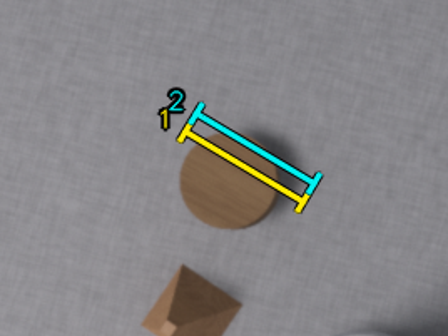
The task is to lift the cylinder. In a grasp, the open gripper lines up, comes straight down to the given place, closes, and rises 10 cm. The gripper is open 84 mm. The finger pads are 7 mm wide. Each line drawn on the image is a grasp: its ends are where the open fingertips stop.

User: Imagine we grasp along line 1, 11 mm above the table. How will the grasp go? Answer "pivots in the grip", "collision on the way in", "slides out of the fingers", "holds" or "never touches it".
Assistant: holds
